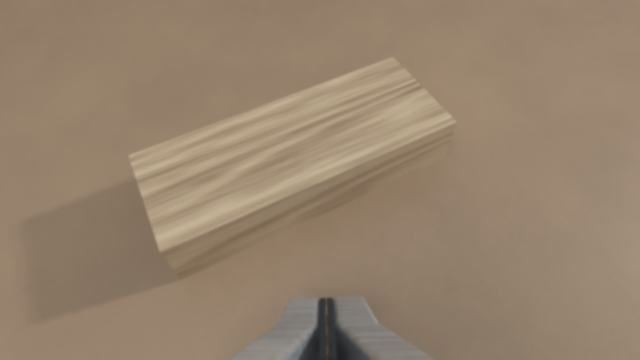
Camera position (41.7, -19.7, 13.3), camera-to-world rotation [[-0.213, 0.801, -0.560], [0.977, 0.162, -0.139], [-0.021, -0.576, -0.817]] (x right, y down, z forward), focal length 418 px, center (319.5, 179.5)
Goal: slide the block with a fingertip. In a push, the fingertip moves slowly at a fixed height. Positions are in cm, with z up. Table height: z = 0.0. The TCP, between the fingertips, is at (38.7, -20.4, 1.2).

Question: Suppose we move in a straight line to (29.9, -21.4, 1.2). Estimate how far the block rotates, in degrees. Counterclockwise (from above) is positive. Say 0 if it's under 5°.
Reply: 30

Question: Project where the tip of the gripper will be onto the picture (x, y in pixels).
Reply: (347, 112)

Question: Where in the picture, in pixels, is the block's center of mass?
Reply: (297, 157)

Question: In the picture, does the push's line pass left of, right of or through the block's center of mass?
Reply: Right of it

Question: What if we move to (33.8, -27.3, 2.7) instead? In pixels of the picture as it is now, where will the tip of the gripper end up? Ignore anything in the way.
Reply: (158, 136)
